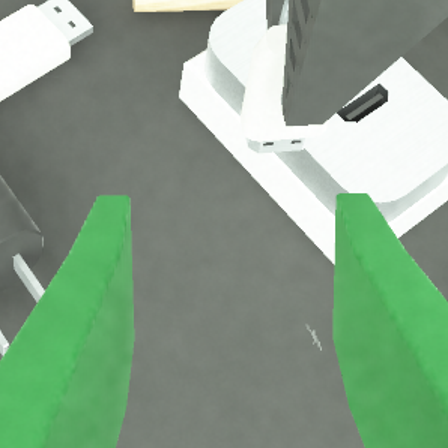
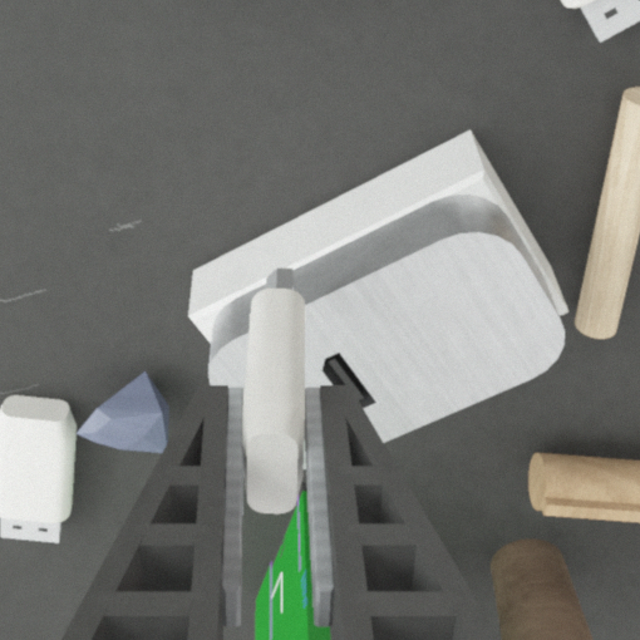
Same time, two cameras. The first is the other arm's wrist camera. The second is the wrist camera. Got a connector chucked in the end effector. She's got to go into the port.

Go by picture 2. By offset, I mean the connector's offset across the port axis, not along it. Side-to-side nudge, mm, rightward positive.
11.3 mm
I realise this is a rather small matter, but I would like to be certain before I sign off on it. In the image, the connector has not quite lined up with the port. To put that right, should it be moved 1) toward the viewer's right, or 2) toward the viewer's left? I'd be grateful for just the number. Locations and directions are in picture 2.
1
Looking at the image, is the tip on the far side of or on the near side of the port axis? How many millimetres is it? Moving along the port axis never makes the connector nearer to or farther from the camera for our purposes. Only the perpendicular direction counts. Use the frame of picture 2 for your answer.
25.0 mm to the near side
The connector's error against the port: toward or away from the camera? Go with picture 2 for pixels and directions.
Toward
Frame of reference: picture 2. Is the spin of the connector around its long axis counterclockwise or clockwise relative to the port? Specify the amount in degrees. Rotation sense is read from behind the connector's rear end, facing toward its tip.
32 degrees clockwise
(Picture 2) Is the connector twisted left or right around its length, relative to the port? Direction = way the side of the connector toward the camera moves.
Right
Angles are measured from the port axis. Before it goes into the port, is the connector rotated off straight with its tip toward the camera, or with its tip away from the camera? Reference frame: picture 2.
It's rotated with its tip away from the camera.
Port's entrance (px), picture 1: [365, 104]
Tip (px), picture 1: [278, 143]
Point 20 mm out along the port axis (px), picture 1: [384, 55]
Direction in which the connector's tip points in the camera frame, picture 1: [-0.06, 0.53, 0.85]
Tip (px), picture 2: [279, 301]
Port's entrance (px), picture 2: [346, 382]
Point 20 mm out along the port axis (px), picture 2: [353, 462]
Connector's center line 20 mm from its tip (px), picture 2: [276, 376]
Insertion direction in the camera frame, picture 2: [0.01, -0.49, 0.87]
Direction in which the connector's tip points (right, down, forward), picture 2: [0.04, -0.46, 0.89]
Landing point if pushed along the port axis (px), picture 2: [279, 278]
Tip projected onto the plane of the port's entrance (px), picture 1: [273, 158]
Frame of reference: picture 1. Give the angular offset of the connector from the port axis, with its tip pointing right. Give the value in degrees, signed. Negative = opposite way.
1
